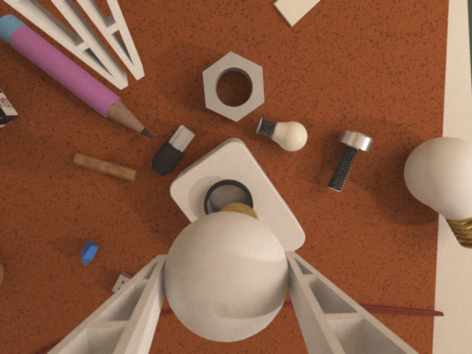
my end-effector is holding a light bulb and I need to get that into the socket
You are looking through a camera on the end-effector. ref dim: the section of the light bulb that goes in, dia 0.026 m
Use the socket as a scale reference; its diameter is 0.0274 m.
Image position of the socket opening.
(228, 205)
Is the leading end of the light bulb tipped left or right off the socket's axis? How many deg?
right, 5°
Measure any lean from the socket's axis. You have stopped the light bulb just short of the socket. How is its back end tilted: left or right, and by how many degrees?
Left, 5°
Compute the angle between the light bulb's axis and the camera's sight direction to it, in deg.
21°
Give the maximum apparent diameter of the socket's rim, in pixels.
42 px
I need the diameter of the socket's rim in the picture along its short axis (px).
40 px
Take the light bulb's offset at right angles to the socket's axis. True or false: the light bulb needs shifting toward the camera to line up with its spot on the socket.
True
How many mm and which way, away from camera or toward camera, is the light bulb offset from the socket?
2.0 mm away from the camera.
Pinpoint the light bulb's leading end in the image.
(237, 224)
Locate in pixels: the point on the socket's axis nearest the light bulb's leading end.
(227, 220)
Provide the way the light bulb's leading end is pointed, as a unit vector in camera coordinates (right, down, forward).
[0.08, -0.21, 0.97]
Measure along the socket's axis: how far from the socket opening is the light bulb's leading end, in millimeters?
29.1 mm
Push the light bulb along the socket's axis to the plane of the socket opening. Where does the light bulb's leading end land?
(236, 208)
